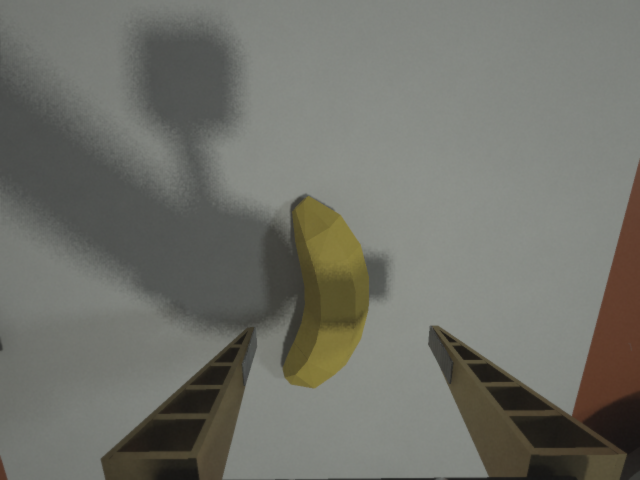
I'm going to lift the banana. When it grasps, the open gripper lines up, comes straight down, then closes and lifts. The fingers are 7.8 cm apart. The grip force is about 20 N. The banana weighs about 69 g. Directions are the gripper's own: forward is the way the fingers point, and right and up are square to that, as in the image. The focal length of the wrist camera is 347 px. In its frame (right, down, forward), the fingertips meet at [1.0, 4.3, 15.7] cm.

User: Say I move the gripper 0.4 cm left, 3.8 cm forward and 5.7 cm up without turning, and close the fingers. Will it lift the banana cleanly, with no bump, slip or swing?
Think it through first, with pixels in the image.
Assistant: Open fingertips: [255, 198] and [407, 197]
Their height above the table: 1.3 cm
Way in: clear.
The fingers overlap it by 0.1 cm from their tips.
They only catch its edge, so the first finger pushes it aside.
Answer: No.
